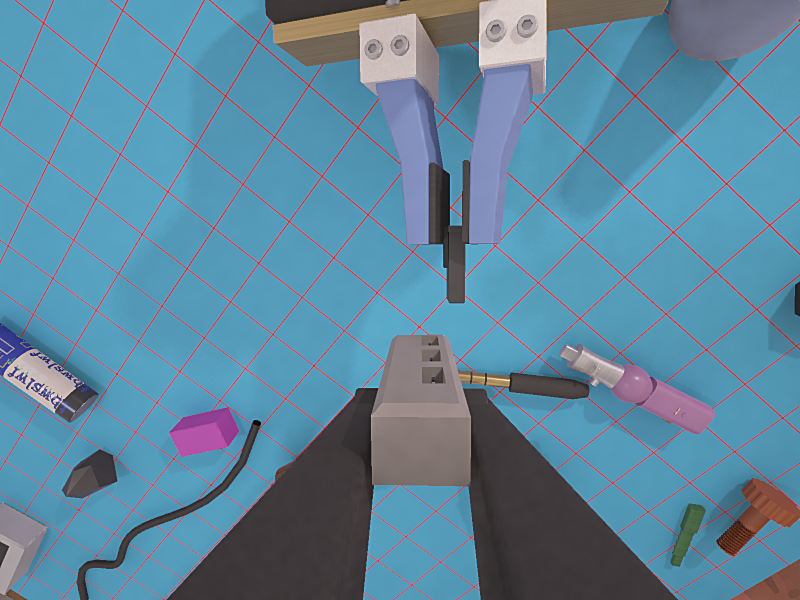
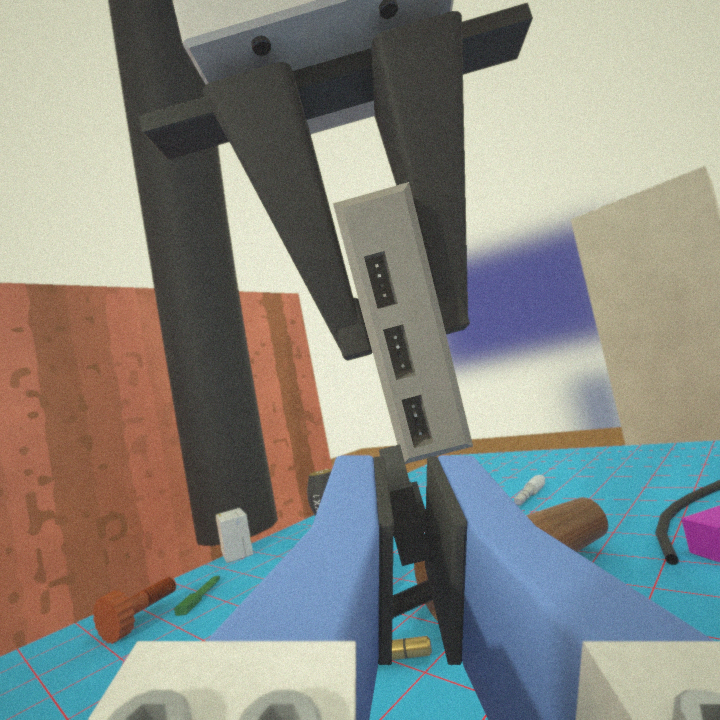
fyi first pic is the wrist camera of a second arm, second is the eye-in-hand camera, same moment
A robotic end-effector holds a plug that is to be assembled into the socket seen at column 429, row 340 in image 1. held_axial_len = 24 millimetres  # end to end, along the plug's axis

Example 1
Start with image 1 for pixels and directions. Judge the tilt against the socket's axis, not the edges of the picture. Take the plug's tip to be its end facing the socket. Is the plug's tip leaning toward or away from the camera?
It's leaning toward the camera.
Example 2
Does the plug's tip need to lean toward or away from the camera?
It needs to lean away from the camera.
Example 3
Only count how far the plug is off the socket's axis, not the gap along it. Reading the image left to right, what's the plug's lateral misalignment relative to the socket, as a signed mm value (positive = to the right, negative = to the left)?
+8.0 mm
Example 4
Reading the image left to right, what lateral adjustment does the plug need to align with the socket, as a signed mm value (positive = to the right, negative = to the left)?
-8.0 mm
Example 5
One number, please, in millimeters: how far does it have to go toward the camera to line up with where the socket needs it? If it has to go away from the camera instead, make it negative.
+7.4 mm
